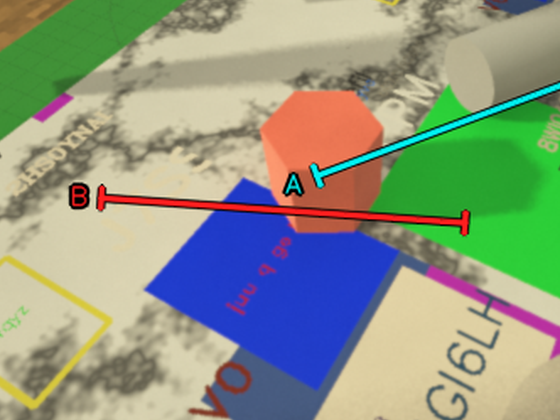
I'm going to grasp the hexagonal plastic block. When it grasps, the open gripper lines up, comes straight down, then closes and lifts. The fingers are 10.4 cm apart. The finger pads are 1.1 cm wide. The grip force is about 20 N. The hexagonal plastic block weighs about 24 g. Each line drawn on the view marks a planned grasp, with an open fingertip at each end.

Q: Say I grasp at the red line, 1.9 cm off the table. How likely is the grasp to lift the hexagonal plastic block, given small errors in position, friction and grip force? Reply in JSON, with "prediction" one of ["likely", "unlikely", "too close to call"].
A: {"prediction": "unlikely"}
